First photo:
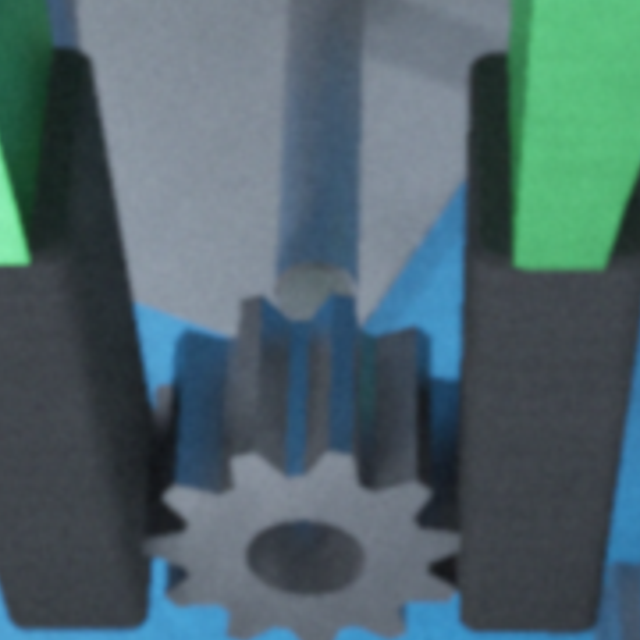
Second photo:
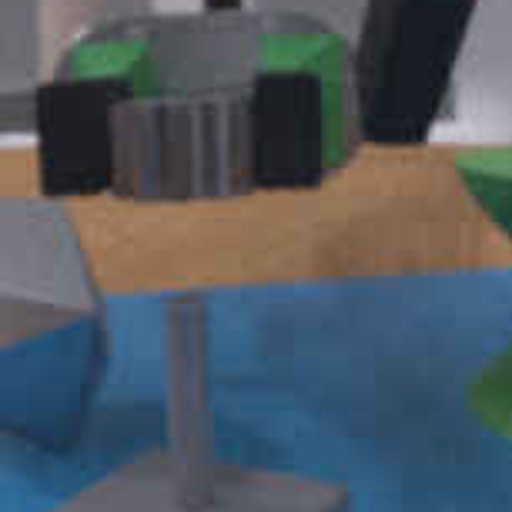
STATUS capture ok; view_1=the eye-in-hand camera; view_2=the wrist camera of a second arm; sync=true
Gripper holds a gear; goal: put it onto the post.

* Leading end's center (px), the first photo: [310, 405]
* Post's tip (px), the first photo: [316, 297]
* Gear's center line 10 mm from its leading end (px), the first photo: [307, 510]
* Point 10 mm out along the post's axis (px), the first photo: [313, 391]
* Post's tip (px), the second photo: [185, 298]
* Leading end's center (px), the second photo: [183, 193]
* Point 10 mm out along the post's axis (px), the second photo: [182, 233]
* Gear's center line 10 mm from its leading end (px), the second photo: [181, 128]
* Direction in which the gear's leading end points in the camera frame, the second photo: [0.03, 0.97, 0.23]
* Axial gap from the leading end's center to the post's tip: 15.6 mm
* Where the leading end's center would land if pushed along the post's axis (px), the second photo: [187, 291]
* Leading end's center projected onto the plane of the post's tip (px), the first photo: [315, 254]
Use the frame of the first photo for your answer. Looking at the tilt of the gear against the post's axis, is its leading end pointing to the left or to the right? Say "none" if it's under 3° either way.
none
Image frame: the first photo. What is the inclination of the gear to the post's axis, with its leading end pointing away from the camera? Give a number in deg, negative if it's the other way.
0
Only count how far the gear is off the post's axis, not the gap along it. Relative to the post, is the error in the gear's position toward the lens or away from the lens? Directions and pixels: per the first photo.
Toward the lens
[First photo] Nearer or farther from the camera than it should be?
nearer
